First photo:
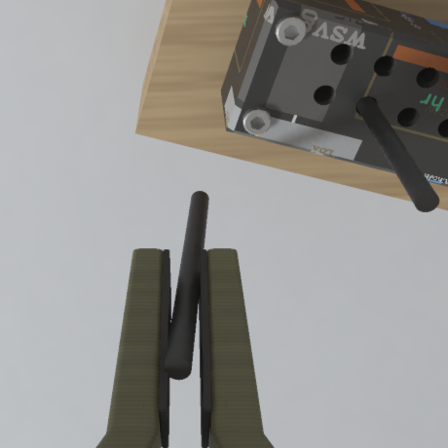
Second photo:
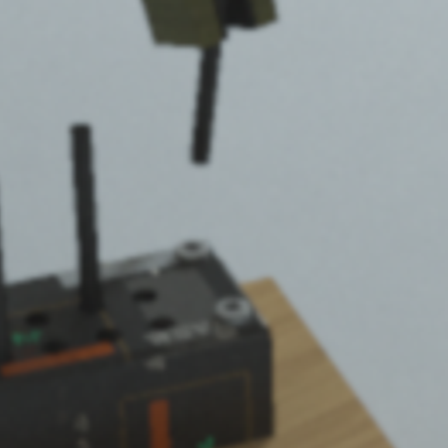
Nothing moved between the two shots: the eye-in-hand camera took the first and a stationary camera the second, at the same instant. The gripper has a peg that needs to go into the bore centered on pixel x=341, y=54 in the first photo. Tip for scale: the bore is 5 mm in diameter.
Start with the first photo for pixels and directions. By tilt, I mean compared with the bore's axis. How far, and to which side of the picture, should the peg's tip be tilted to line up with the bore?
3.5° to the left
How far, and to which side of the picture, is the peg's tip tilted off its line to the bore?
3.5° to the right
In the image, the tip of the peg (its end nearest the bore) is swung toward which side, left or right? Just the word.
right
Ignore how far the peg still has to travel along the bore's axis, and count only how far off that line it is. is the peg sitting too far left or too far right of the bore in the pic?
too far left
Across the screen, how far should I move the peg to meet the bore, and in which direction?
38 mm to the right
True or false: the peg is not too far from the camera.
False
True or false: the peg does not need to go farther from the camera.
True
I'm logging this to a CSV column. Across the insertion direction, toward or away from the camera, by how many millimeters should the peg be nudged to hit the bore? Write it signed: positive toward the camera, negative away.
21
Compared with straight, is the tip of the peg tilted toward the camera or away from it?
The tip is tilted 6.3° away from the camera.
